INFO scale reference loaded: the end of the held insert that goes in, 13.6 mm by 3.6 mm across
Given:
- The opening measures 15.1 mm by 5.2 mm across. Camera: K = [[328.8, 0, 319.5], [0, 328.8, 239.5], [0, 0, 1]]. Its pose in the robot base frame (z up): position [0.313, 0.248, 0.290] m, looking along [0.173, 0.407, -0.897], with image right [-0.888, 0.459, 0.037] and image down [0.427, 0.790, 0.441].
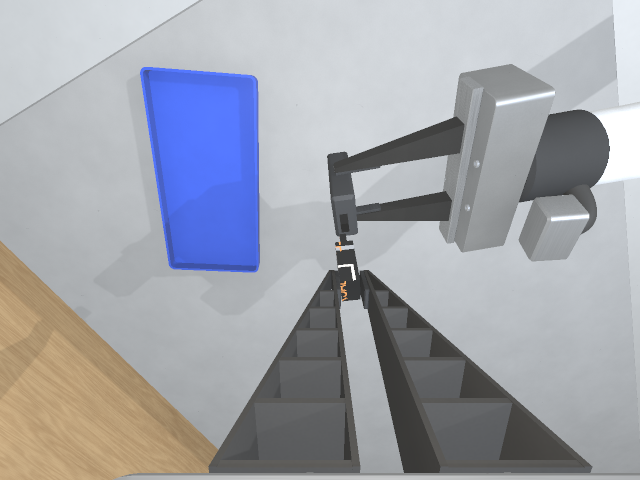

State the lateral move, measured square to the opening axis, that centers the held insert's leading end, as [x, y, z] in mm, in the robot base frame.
[-1.3, 2.9, -0.6]
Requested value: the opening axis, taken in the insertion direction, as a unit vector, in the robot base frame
[-0.15, -0.26, -0.95]
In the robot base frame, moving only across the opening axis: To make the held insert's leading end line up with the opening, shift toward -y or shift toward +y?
+y
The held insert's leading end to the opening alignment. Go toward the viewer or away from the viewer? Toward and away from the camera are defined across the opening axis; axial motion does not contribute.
away
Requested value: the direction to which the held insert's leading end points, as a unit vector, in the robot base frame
[-0.12, -0.29, -0.95]
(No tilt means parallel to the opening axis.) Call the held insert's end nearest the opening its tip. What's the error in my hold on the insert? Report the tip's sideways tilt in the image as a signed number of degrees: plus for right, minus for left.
-2°
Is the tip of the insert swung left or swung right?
It's swung left.
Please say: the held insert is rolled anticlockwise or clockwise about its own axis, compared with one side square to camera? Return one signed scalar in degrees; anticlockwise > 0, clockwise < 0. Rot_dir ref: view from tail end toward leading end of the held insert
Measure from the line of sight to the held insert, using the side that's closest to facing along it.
-3
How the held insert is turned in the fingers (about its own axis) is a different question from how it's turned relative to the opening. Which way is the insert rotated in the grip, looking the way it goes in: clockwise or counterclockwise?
counterclockwise
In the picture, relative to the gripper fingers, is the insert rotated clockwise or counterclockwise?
It's rotated counterclockwise.
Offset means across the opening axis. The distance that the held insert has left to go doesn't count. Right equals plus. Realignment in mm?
2 mm
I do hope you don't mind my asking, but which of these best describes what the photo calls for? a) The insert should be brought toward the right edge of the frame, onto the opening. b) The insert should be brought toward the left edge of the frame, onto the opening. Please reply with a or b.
a
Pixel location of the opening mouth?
(344, 223)
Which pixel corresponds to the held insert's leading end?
(343, 241)
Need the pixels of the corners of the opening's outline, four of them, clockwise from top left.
(339, 214), (347, 213), (349, 231), (341, 232)
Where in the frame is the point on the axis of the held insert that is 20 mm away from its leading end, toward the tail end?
(347, 267)
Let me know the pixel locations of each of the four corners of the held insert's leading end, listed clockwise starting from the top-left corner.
(339, 234), (345, 233), (346, 248), (340, 249)
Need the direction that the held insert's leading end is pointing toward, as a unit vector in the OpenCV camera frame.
[-0.06, -0.70, 0.71]
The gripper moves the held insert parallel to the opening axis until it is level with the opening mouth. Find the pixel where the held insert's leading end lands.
(340, 220)
